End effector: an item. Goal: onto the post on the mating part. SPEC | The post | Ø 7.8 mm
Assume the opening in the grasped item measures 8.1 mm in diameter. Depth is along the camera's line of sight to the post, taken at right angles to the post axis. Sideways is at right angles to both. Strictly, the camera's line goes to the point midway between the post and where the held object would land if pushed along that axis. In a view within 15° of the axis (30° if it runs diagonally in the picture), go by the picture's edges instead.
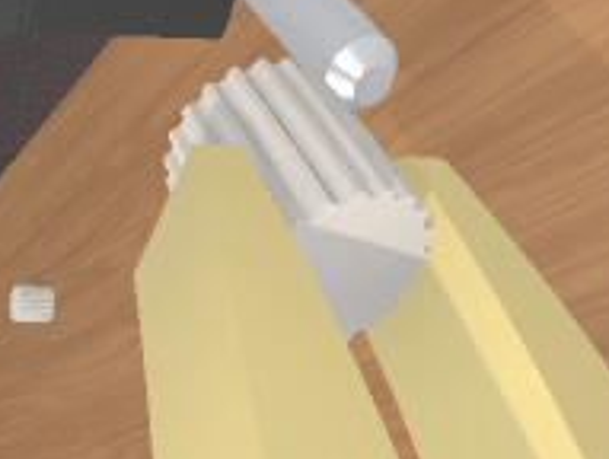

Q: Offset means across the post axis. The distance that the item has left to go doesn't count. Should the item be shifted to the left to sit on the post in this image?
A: No
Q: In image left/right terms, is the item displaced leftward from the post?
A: Yes
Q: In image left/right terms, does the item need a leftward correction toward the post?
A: No
